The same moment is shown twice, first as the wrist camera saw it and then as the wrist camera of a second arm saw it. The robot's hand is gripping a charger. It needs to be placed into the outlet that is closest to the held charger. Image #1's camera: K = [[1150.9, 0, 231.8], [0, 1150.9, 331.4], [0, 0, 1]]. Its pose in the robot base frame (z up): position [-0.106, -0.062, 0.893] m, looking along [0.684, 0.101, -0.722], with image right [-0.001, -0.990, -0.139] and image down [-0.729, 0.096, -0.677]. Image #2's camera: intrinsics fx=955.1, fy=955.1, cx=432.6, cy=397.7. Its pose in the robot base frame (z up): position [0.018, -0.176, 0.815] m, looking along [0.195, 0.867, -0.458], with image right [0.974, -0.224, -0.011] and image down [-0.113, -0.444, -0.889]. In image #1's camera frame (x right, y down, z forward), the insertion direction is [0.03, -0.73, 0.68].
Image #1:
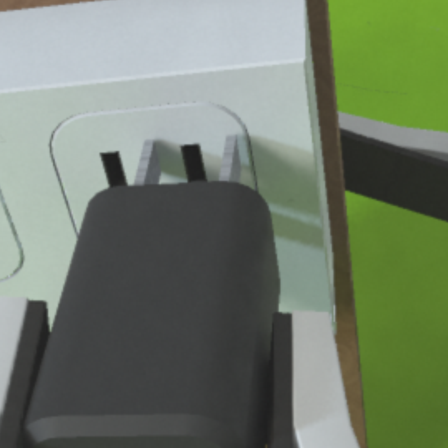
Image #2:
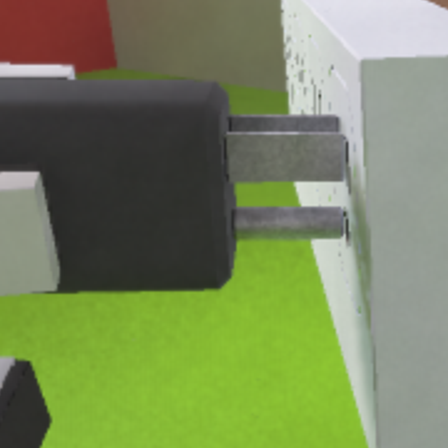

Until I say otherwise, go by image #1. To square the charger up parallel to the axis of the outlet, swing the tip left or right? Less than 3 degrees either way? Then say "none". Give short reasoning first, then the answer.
Tip at (198, 179)
50 mm back along its center line: (153, 421)
If it were straight, that would be at (180, 430)
The difference has a component of 27.5 px left
At about 7.87 px/mm, that's 27.5 / 7.87 = 3.5 mm
Its rear end leans asin(3.5 / 50) = 4° that way, so its tip points right
=> Left

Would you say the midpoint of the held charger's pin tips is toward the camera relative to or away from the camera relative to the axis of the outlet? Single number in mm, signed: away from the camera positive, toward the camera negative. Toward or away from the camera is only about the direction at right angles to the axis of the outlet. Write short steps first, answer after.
Image #1: tip at (198, 179), outlet at (160, 193)
Image #2: tip at (342, 182), outlet at (344, 189)
Let g be the gap along the axis, d the offset away from image #1's camera, and s the offset to the right in image #1
s ≈ 5.9 mm
In image #1 it looks -2.8 mm out along the axis: 0.65 g + 0.76 d - 0.02 s = -2.8
In image #2 it looks 0.2 mm out along the axis: 1.0 g + 0.05 d - 0.09 s = 0.2
Solving: g = 0.9 mm, d = -4.3 mm
=> -4.3

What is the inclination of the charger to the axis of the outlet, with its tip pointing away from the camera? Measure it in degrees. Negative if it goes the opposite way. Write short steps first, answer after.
Tip at (198, 179)
50 mm back along its center line: (153, 421)
If it were straight, that would be at (180, 430)
The difference has a component of 6.1 px toward the camera
At about 4.87 px/mm, that's 6.1 / 4.87 = 1.3 mm
Its rear end leans asin(1.3 / 50) = 1° that way, so its tip points away from the camera
=> 1
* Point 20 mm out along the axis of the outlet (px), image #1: (150, 280)
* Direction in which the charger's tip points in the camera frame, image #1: [0.09, -0.71, 0.70]
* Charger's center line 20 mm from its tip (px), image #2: (200, 183)
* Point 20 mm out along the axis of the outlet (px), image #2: (209, 198)
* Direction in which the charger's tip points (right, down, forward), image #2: [0.99, -0.04, 0.13]
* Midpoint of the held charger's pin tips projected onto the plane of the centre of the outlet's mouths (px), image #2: (349, 182)
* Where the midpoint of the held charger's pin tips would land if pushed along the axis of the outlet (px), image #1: (198, 175)

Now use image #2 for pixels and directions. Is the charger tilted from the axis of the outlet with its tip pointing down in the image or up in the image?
Down

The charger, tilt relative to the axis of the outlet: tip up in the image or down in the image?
Down
